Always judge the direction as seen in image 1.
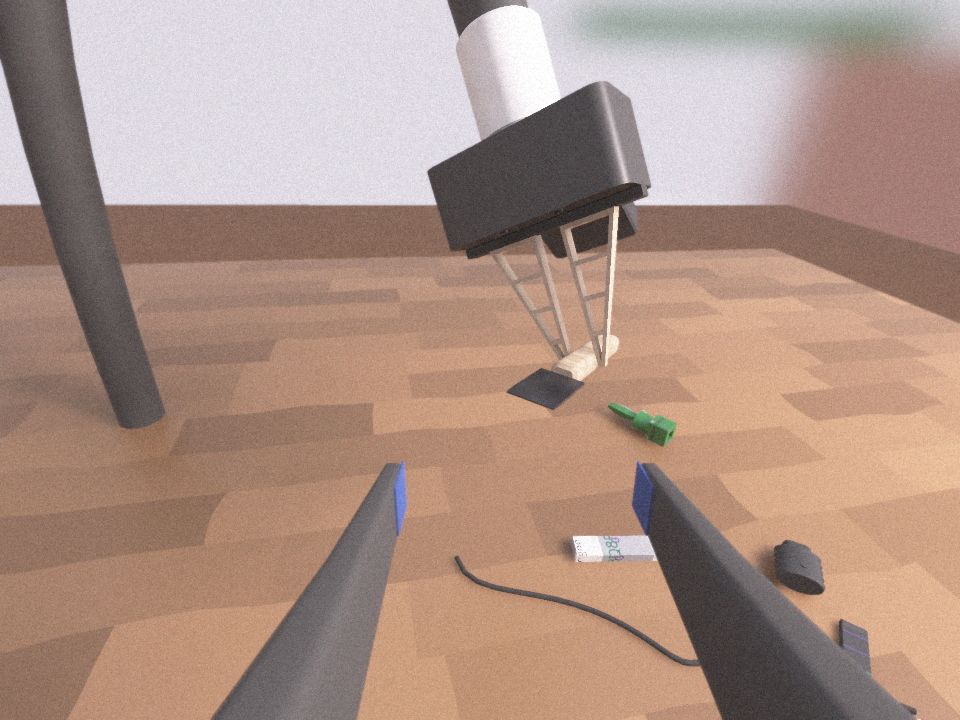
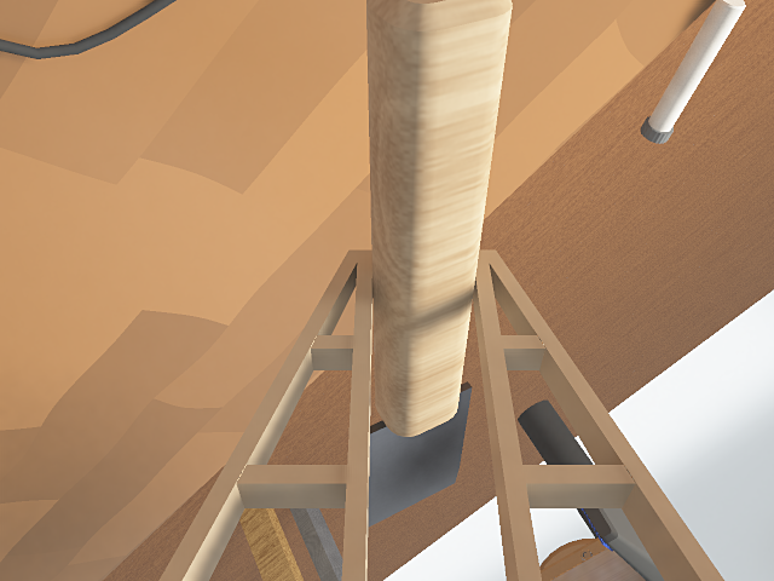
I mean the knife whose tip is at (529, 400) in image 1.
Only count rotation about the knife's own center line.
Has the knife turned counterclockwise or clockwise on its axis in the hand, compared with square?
clockwise

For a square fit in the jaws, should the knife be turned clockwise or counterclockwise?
counterclockwise
